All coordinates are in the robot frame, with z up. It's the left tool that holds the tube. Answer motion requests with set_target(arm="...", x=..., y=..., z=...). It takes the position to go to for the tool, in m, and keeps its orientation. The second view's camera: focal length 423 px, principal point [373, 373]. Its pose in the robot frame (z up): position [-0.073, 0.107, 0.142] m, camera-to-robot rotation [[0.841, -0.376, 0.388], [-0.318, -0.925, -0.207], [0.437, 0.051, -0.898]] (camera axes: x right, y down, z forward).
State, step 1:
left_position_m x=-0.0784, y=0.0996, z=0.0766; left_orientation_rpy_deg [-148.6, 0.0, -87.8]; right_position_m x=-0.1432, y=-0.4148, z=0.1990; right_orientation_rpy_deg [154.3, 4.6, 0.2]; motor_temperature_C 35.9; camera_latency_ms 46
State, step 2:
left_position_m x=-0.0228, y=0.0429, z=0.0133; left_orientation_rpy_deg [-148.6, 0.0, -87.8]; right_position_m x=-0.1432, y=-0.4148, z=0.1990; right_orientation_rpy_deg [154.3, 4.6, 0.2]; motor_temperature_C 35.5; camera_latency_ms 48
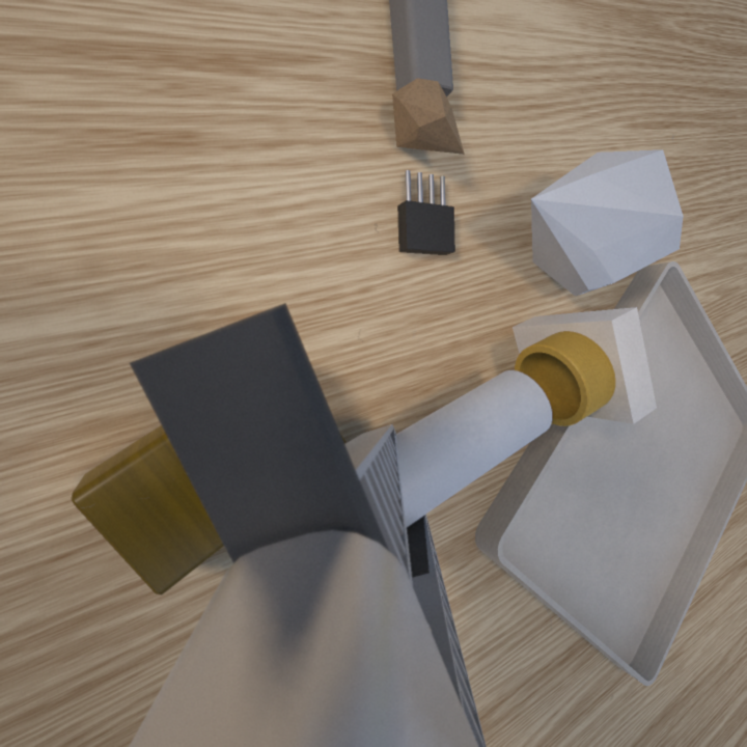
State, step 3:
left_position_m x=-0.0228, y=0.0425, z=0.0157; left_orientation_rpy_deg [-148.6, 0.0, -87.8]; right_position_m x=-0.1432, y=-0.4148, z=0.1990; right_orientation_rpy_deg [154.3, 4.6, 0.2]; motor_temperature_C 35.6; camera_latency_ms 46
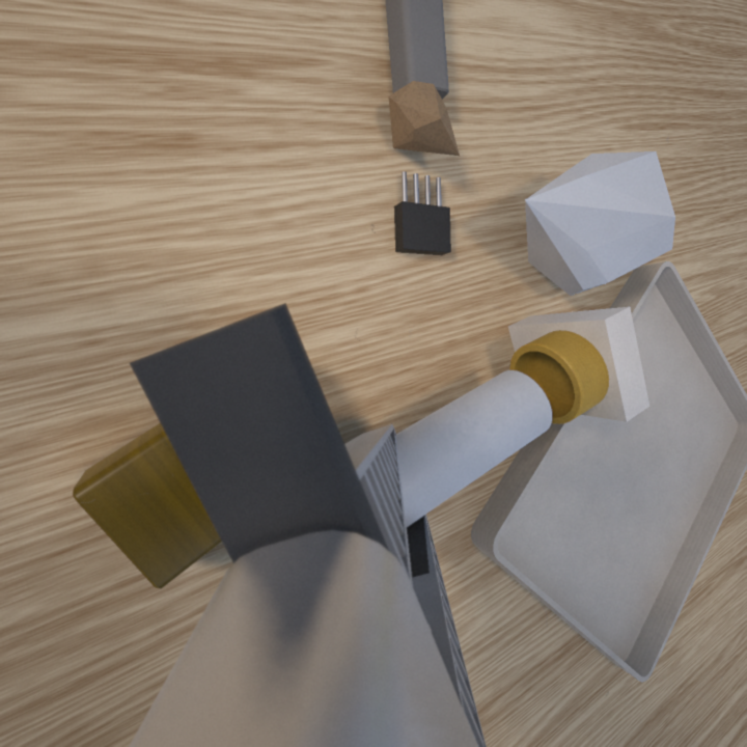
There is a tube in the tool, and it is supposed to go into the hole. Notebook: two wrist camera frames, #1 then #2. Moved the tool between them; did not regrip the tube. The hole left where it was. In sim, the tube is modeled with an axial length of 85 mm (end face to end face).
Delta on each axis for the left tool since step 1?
x=0.0556, y=-0.0571, z=-0.0609
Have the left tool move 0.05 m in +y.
set_target(arm="left", x=-0.0228, y=0.0925, z=0.0157)
